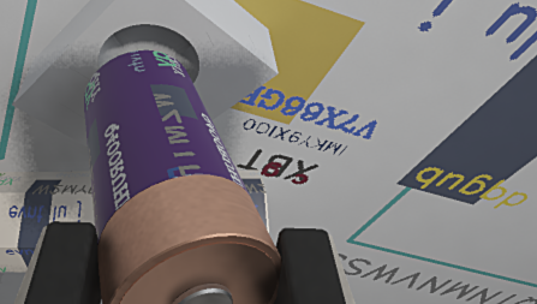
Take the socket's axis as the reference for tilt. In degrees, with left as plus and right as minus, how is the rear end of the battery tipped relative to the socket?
-14.7°
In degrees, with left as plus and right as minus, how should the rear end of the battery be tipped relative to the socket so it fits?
+14.7°
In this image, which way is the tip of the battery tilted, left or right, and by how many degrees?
Left, 14.7 degrees
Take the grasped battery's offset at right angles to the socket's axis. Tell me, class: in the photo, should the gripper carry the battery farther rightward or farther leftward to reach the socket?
It should carry it farther rightward.
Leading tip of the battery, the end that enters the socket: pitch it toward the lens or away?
Toward the lens
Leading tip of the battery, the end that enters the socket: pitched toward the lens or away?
Away
